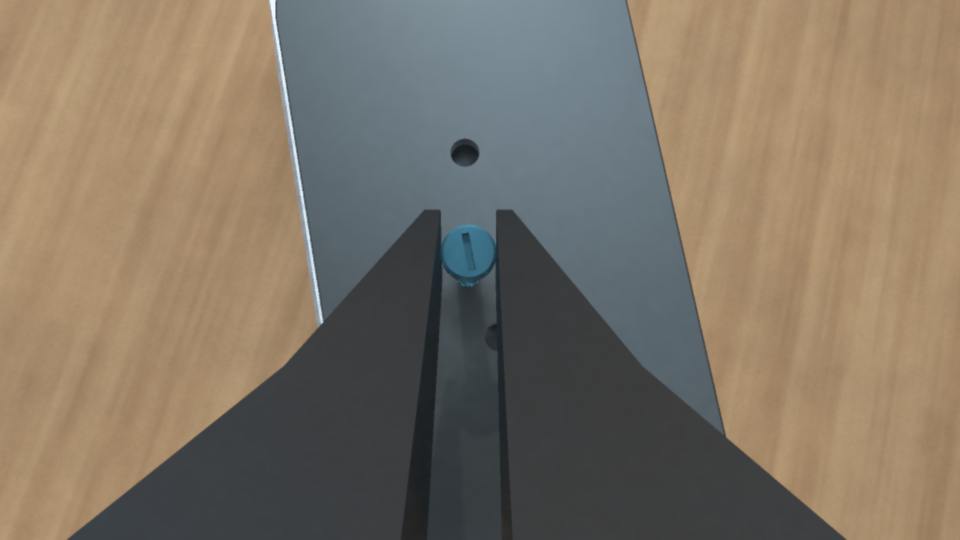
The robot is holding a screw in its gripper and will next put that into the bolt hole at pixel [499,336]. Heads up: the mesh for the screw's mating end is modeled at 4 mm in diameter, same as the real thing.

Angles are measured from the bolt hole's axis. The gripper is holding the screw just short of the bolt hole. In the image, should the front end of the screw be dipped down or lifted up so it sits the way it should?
down

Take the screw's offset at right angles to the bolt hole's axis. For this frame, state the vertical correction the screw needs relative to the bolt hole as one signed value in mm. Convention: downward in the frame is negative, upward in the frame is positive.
-9.9 mm

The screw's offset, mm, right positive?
-5.1 mm
